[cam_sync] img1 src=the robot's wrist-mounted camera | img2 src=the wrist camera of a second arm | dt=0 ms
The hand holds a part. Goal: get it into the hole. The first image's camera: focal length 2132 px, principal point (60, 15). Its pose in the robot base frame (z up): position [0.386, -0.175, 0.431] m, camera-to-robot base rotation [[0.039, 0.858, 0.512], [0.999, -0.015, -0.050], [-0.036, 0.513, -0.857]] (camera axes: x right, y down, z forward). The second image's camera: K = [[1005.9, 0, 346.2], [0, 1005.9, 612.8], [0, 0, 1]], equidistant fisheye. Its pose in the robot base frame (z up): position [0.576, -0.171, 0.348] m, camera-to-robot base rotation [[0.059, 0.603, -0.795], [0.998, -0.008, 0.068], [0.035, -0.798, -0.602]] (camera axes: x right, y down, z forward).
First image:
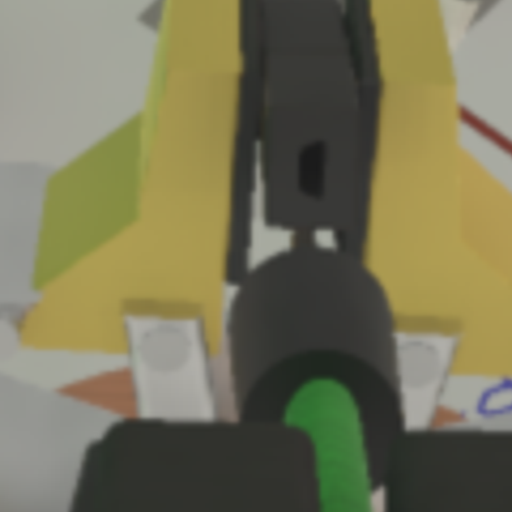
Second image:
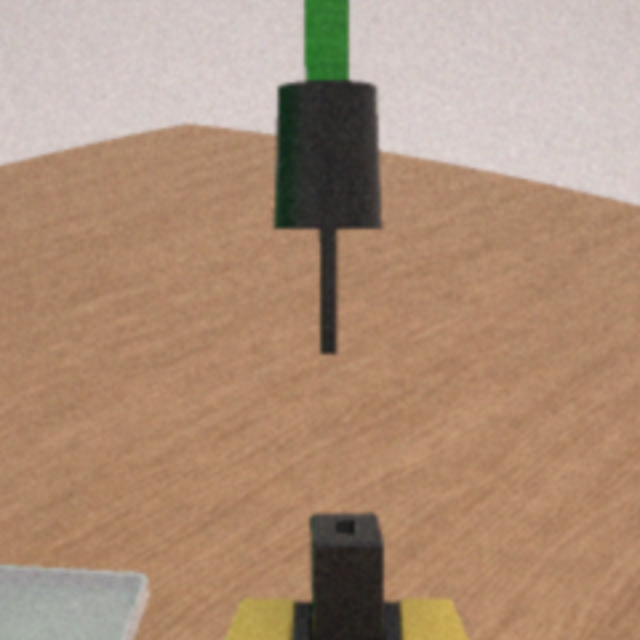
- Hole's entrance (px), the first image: (312, 170)
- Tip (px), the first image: (301, 254)
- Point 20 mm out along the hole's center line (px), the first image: (324, 271)
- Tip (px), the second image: (328, 352)
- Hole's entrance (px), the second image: (345, 526)
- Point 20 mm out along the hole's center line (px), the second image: (344, 341)
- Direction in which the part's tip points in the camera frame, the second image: [0.00, 0.93, 0.38]
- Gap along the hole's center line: 18.7 mm
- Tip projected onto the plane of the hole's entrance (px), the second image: (330, 525)
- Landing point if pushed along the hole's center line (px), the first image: (292, 161)
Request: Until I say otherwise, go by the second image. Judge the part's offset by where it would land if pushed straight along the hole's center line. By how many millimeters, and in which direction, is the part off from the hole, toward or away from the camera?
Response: 0.7 mm away from the camera
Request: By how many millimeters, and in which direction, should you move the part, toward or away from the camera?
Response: 0.7 mm toward the camera
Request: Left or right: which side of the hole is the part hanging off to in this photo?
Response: left
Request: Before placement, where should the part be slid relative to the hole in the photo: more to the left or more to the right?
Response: It should be slid more to the right.
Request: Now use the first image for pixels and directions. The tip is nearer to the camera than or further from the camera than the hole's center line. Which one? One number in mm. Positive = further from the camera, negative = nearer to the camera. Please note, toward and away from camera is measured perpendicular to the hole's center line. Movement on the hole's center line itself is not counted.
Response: -0.9
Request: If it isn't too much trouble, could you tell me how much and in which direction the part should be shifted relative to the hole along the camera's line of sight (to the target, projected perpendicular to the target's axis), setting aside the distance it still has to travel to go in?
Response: 0.9 mm away from the camera
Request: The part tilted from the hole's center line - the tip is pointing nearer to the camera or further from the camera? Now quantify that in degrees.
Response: Further, 1°
